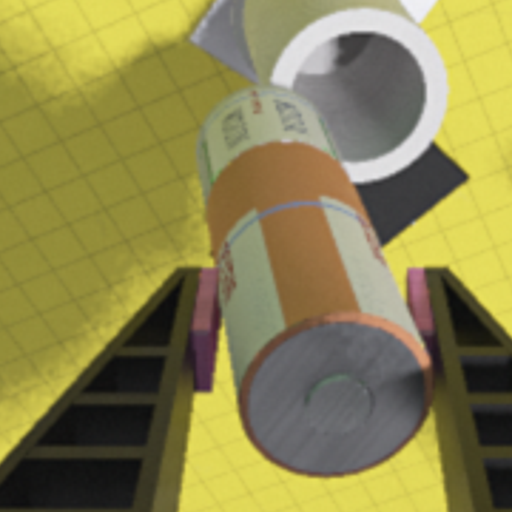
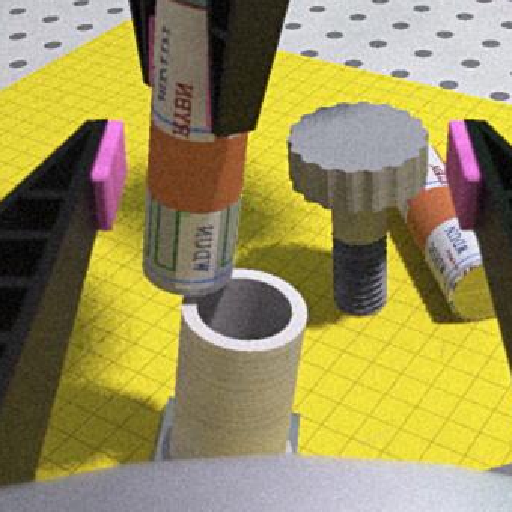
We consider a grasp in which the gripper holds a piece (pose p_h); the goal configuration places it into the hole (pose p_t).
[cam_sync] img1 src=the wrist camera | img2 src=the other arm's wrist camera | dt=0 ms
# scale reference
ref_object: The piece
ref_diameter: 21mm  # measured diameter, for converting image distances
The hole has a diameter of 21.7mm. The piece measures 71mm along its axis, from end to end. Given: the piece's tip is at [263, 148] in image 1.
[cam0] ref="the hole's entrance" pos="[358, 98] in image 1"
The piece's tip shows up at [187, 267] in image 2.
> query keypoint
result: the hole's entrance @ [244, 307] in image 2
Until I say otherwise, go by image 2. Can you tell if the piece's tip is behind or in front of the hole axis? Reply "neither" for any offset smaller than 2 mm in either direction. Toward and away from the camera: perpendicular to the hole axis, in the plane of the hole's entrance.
behind
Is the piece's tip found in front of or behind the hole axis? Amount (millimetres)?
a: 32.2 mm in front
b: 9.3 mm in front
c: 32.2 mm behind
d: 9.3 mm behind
d
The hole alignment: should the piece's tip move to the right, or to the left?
right
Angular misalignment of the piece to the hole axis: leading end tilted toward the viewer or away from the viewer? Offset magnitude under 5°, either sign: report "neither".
neither
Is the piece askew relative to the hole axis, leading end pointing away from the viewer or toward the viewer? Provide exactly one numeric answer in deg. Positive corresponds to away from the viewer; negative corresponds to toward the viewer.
1
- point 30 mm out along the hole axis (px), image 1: [396, 173]
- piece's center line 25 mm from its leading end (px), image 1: [283, 217]
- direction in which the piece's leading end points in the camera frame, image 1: [-0.15, -0.47, 0.87]
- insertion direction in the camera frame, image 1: [-0.14, -0.47, 0.87]
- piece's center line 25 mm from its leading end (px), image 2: [195, 177]
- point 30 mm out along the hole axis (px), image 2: [257, 197]
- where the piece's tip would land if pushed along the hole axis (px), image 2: [186, 276]
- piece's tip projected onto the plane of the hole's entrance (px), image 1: [262, 142]
